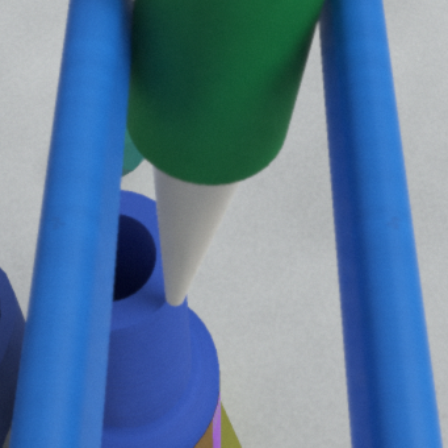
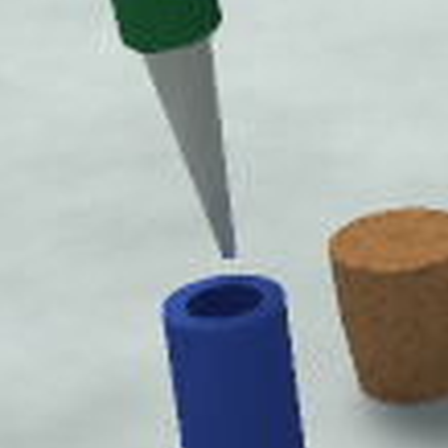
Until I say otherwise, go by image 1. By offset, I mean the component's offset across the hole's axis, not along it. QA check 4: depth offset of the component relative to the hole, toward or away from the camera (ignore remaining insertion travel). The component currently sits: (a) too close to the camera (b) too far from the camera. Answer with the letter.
a
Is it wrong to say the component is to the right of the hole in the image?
No
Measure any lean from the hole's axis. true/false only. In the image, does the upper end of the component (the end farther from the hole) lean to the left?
false
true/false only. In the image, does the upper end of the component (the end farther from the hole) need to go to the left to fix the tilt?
true
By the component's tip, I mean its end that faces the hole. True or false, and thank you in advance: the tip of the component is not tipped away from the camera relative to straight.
True
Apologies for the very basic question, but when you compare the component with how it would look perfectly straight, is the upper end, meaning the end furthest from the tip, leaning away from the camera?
Yes
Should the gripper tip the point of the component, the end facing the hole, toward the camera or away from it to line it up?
Away from it
